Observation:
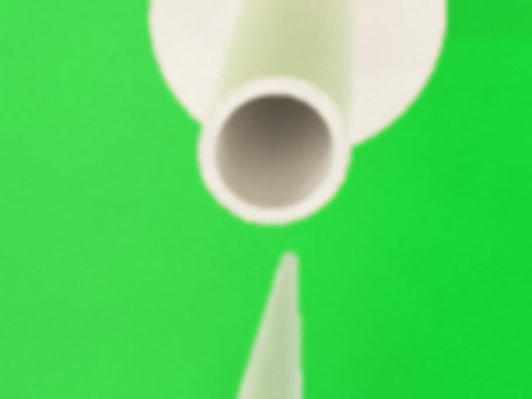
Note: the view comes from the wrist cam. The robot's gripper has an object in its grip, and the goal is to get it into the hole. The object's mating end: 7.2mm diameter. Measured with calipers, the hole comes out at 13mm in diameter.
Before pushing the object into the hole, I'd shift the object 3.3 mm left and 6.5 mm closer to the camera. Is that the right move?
No. Swing the object's rear end 2.8° farther from the camera, pivoting on its tip. Then make that move, and slide it straight in.
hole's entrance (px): (274,151)
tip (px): (289,259)
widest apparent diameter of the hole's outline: 121 px
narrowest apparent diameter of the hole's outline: 117 px
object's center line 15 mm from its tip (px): (278,341)
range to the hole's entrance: 17.0 cm
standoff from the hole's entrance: 9.2 mm
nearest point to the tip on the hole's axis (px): (267,193)
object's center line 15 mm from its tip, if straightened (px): (277,349)
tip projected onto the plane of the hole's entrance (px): (295,213)
